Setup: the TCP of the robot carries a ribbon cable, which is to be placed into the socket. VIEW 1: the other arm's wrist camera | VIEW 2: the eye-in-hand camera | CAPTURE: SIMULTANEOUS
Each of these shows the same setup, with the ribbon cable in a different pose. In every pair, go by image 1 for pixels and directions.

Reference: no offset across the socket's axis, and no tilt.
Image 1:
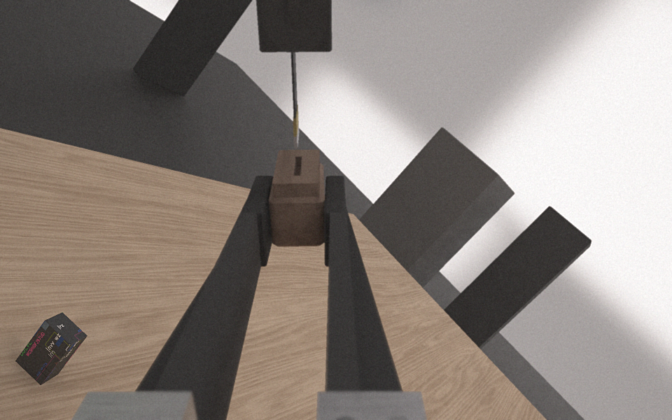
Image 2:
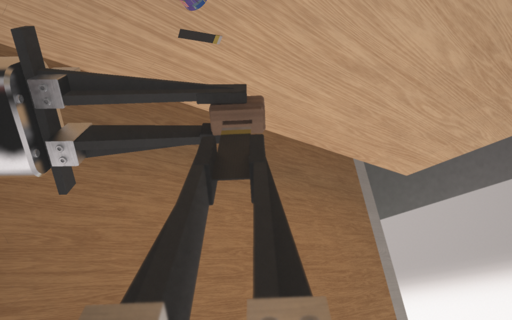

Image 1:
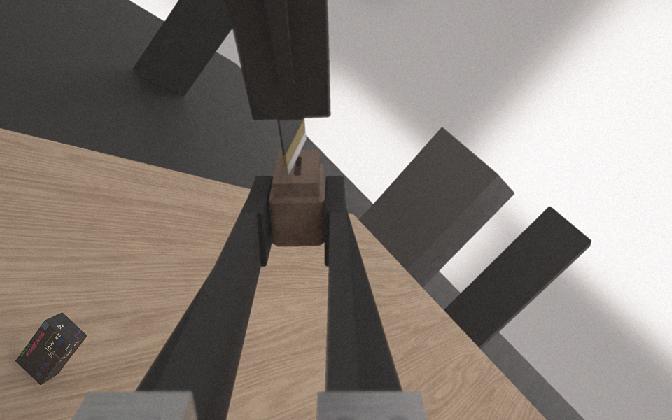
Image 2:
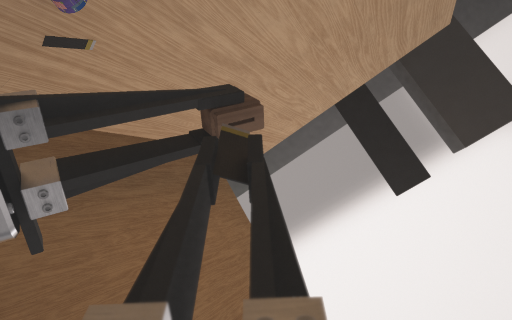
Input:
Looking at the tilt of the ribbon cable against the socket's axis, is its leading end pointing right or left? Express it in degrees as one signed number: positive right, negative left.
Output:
3
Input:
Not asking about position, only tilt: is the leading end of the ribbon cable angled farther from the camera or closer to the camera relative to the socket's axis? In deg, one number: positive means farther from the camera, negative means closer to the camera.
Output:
29
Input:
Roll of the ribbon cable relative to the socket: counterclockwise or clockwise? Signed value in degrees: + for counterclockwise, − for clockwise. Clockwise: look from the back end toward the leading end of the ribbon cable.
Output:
-21
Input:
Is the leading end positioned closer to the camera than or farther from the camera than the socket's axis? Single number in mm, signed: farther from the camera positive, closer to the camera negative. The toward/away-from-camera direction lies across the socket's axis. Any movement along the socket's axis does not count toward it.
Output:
-6.9
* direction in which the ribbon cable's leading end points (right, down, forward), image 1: [0.01, 0.55, 0.84]
